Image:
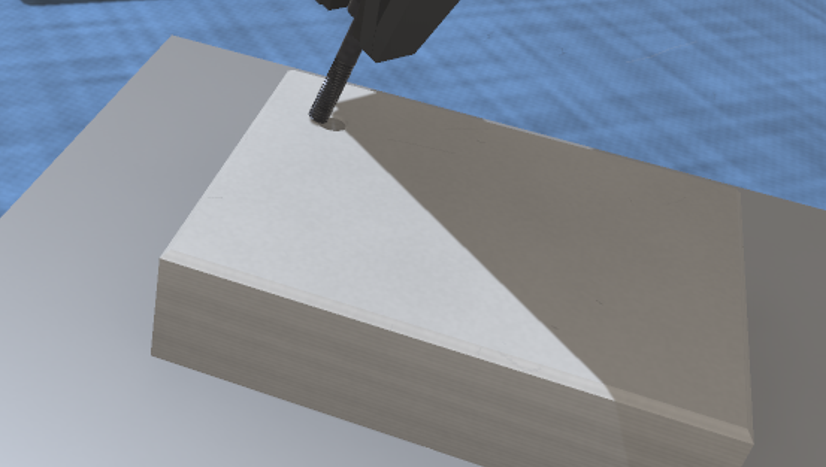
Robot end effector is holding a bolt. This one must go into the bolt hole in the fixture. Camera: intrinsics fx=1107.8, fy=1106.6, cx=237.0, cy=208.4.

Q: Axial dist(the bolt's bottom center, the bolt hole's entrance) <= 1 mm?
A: yes
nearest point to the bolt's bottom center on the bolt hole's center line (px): [333, 119]
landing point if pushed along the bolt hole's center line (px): [317, 120]
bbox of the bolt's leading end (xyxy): [308, 111, 327, 124]
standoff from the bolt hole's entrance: 0.5 mm
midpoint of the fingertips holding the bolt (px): [358, 20]

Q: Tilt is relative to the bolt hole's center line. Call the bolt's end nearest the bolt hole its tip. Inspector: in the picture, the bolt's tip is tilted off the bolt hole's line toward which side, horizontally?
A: Left

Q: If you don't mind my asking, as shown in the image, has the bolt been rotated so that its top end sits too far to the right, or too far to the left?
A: Its top end sits 14° too far to the right.
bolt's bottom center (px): [317, 117]
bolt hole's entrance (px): [332, 122]
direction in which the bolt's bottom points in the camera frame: [-0.35, 0.75, 0.56]
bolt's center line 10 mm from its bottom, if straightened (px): [329, 54]
